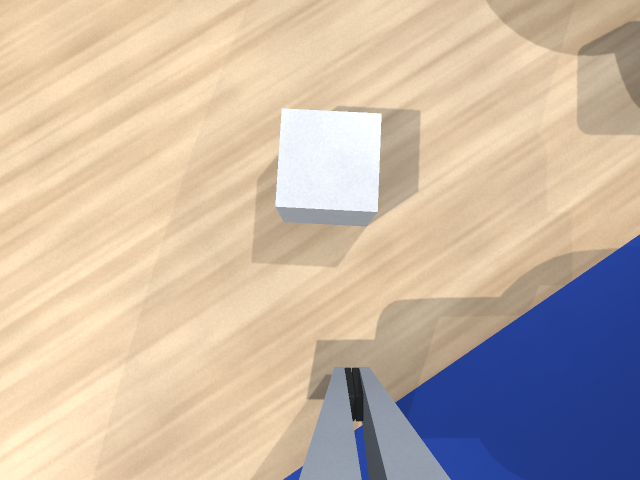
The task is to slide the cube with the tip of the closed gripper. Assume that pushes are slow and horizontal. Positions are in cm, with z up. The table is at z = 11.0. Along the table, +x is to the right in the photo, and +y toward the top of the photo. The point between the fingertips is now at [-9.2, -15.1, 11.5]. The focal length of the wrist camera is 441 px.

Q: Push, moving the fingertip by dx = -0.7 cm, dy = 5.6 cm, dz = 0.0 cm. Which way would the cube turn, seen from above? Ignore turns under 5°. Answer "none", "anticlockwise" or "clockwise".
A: none
